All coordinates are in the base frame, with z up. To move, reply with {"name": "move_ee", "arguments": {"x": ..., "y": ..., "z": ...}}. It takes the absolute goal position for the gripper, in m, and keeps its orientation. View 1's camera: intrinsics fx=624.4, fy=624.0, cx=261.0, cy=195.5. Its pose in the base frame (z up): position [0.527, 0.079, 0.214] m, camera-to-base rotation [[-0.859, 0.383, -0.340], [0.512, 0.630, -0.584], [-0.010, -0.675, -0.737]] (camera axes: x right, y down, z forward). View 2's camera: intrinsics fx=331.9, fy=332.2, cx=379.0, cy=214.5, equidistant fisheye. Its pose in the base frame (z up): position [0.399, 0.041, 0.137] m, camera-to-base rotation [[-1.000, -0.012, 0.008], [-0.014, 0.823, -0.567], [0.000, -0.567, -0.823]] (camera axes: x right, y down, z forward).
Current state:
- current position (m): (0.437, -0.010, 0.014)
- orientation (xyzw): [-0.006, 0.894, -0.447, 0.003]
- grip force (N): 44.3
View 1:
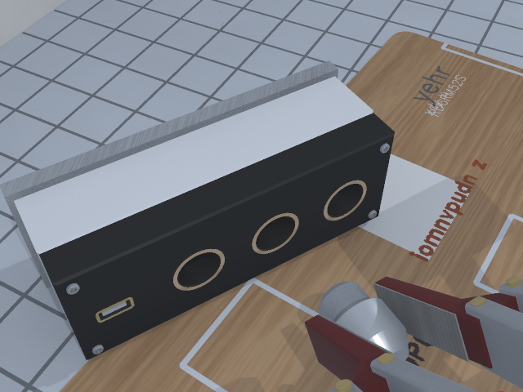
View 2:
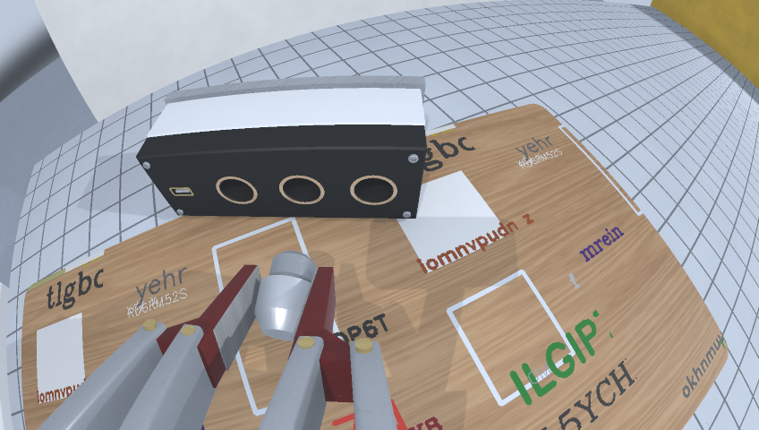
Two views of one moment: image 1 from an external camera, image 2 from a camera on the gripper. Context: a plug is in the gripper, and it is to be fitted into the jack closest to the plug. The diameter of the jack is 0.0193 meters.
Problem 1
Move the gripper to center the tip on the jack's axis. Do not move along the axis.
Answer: {"name": "move_ee", "arguments": {"x": 0.440, "y": -0.010, "z": 0.012}}
